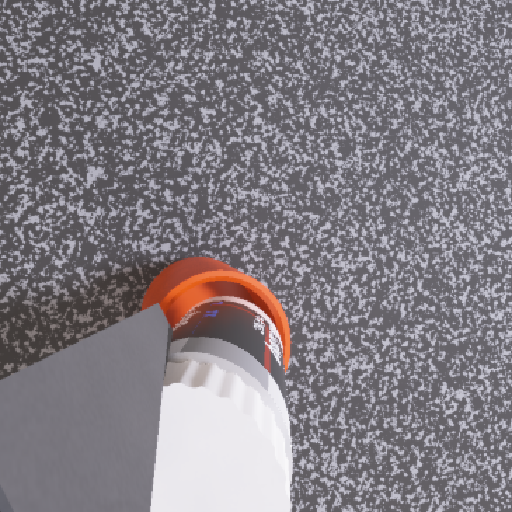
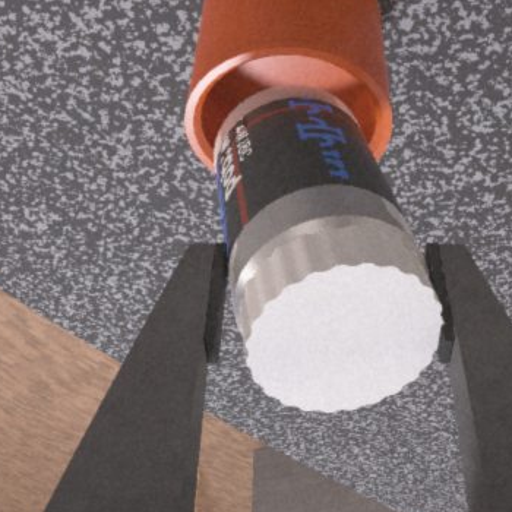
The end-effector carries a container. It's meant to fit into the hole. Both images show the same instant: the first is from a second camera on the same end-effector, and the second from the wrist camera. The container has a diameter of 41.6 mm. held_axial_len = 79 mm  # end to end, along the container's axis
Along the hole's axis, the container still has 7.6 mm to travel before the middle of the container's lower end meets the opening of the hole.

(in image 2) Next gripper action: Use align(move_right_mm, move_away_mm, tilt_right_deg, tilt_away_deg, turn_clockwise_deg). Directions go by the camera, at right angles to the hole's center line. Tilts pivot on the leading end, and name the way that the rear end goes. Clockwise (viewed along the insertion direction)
align(0.0, -1.1, -9, 18, 0)
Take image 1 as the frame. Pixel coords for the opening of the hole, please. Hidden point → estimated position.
x=220, y=346
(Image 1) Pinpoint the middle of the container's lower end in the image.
x=227, y=351
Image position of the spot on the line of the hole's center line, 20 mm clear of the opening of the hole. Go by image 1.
x=233, y=365
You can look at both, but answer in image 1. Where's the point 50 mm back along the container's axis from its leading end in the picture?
x=206, y=417
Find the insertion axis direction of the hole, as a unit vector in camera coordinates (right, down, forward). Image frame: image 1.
[-0.18, 0.09, 0.98]
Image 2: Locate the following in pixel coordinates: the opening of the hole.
x=288, y=128
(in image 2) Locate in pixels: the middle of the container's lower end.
x=287, y=150
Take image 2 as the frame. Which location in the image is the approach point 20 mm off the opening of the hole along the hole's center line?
x=287, y=181
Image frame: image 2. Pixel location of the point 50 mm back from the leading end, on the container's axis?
x=320, y=256
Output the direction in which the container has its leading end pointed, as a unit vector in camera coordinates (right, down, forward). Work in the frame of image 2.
[-0.17, -0.57, 0.81]
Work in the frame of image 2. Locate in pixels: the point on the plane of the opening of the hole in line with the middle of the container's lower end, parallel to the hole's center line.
x=288, y=131
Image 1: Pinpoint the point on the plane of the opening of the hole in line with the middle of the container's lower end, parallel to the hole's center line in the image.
x=222, y=344
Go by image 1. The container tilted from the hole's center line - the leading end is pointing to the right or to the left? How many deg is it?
Right, 20°
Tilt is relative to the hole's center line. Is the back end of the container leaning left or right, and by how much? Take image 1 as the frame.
Left, 20°
